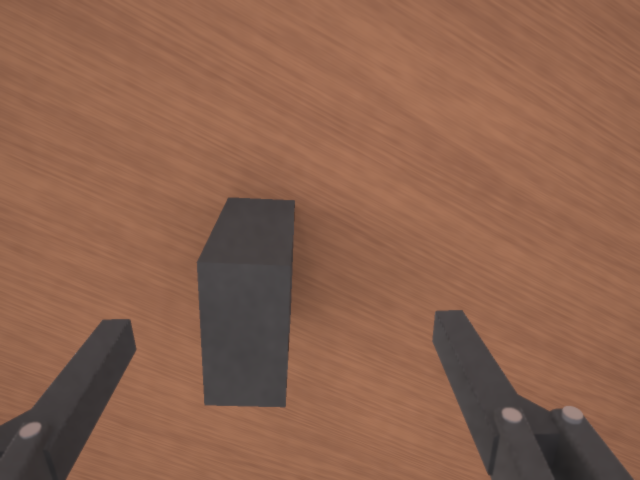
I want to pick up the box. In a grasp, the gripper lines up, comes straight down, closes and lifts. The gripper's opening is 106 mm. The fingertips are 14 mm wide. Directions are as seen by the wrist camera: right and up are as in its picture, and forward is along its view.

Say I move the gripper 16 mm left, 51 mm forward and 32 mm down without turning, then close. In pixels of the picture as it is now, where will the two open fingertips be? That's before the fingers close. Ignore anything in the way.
(143, 382) and (373, 375)

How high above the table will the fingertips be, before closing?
56 mm

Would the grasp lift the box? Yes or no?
Yes

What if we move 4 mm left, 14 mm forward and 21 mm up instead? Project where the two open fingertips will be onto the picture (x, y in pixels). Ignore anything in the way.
(138, 273) and (414, 266)

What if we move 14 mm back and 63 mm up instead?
(116, 147) and (444, 141)

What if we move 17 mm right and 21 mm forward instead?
(198, 324) and (464, 317)

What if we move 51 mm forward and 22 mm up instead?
(177, 265) and (407, 259)
